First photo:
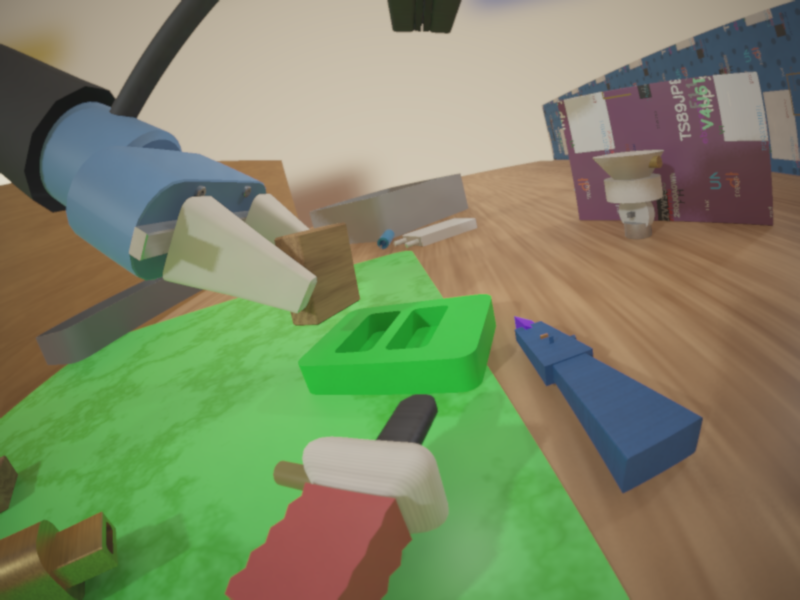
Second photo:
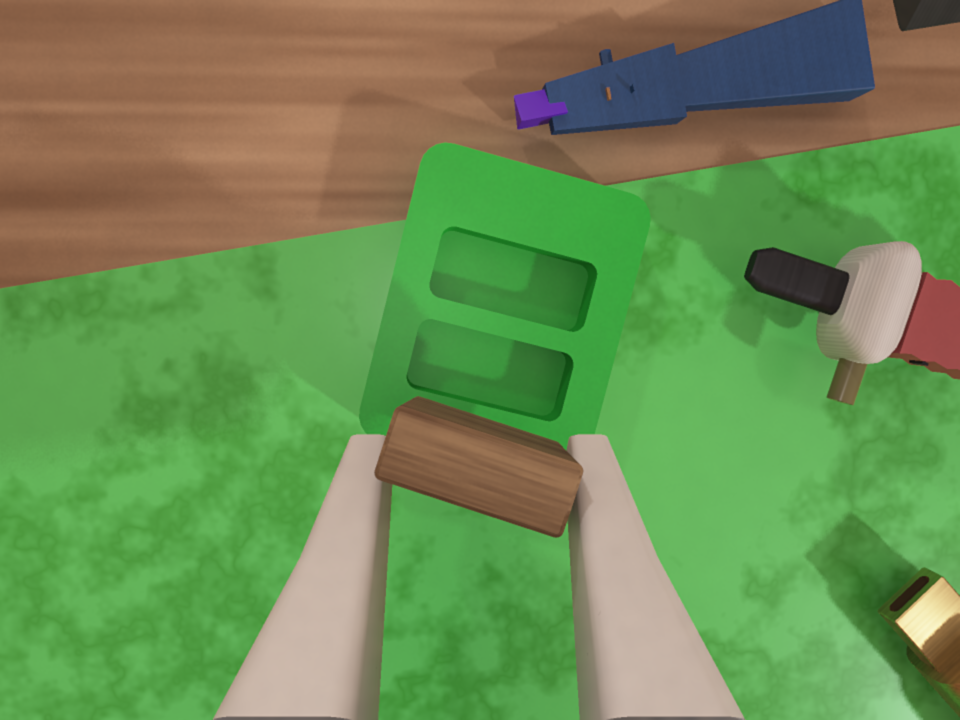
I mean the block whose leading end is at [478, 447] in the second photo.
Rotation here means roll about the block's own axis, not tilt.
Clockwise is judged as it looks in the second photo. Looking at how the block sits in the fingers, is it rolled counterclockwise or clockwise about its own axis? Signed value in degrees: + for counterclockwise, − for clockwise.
-18
